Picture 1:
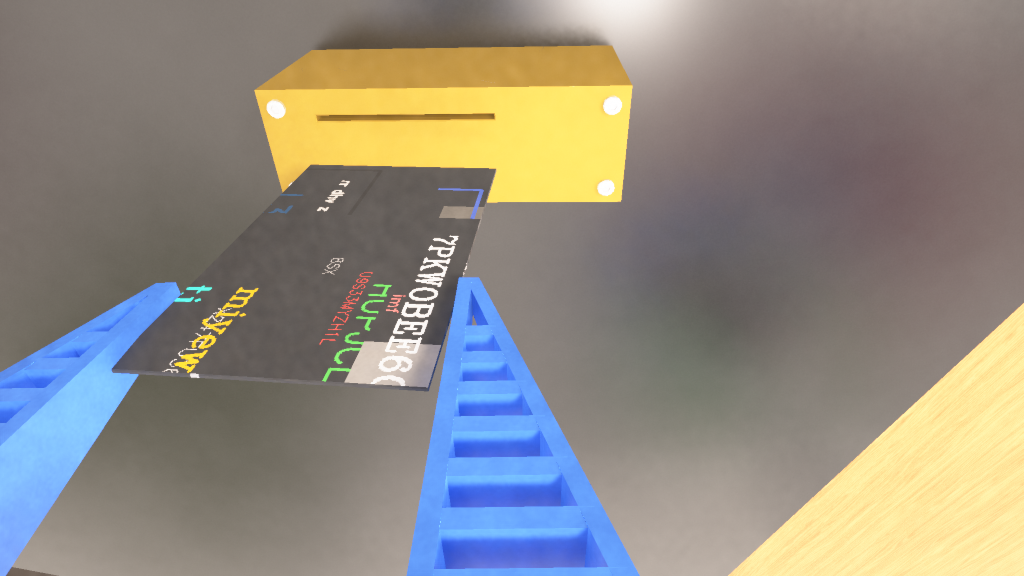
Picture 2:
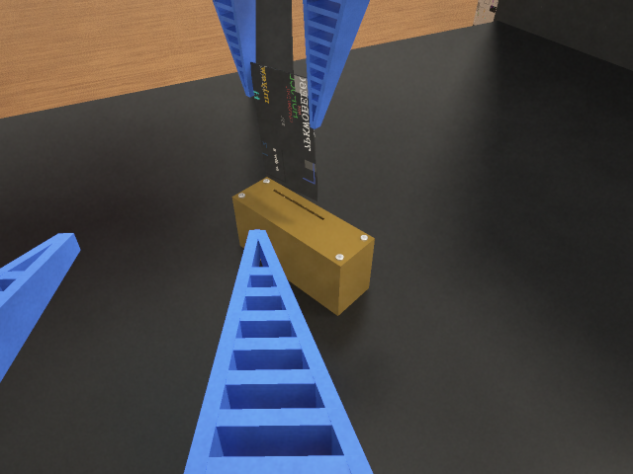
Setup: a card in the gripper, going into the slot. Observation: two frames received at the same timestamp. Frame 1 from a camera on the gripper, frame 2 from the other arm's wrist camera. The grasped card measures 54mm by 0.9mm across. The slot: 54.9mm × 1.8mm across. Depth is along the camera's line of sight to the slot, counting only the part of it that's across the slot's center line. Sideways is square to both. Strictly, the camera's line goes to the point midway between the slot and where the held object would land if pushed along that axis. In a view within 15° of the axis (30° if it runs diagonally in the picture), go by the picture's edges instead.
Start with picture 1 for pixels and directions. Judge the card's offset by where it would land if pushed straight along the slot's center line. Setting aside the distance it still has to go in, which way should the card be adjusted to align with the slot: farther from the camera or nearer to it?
Nearer
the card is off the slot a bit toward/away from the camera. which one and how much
away, 5.4 mm
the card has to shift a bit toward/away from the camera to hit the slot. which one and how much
toward, 5.4 mm
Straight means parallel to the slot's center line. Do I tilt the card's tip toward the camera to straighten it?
No.
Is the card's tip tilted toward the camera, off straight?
Yes.
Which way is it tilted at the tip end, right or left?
right
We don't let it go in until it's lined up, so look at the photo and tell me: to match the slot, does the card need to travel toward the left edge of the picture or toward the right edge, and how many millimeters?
Toward the left edge, 6.1 mm
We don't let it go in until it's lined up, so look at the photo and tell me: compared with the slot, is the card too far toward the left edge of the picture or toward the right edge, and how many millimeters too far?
Toward the right edge, 6.1 mm
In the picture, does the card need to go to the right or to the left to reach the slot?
It needs to go to the left.
